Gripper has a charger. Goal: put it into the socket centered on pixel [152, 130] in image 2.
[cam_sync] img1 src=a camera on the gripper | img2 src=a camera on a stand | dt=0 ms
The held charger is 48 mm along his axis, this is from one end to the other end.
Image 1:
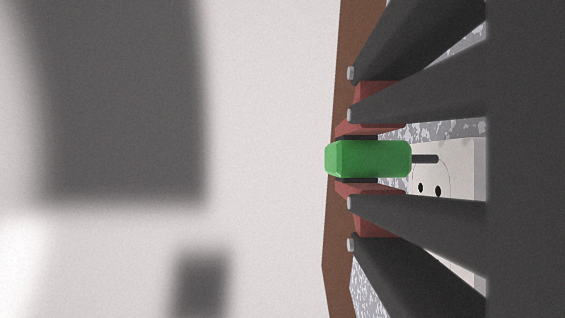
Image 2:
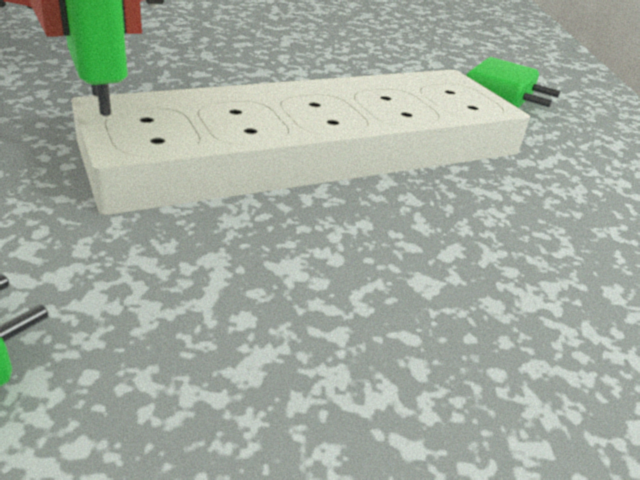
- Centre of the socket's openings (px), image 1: (428, 189)
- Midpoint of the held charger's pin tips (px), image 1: (427, 159)
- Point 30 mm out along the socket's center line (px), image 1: (373, 189)
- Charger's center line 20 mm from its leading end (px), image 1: (386, 159)
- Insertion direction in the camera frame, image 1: [1.00, 0.00, 0.00]
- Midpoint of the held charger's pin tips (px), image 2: (101, 104)
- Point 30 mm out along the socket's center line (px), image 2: (147, 54)
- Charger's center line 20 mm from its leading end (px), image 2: (95, 53)
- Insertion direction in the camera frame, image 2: [-0.10, 0.81, 0.58]
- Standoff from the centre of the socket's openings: 0.7 cm
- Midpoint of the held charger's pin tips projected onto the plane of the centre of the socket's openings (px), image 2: (103, 120)
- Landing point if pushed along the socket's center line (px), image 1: (440, 159)

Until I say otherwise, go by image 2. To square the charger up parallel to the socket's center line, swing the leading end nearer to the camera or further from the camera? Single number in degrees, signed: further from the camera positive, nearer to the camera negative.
0

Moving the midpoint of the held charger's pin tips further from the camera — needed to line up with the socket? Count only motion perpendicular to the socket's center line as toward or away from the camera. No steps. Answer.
No

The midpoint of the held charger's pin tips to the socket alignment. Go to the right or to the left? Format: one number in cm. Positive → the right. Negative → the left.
1.8

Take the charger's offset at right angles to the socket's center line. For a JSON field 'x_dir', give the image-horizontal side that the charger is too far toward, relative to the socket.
left
